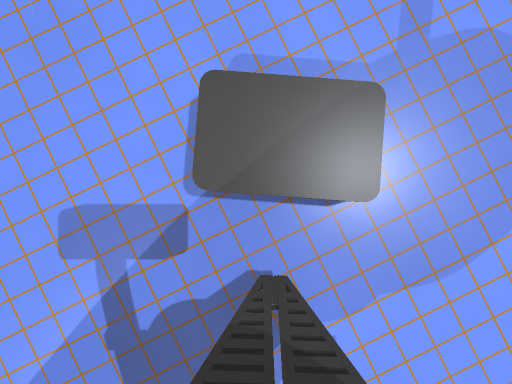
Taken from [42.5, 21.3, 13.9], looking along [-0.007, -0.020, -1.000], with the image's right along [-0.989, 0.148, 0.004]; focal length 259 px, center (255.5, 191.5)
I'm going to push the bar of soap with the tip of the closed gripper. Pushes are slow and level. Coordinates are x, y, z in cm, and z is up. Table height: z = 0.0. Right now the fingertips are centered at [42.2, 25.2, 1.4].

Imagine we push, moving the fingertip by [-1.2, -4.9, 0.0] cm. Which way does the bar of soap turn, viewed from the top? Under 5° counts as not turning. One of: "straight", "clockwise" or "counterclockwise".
straight

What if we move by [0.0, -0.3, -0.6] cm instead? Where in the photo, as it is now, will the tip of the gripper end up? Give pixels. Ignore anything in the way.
[271, 267]

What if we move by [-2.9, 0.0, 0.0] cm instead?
[332, 269]

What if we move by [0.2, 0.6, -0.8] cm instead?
[270, 284]

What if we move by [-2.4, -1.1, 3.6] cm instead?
[346, 269]

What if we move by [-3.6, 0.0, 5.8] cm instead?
[428, 326]
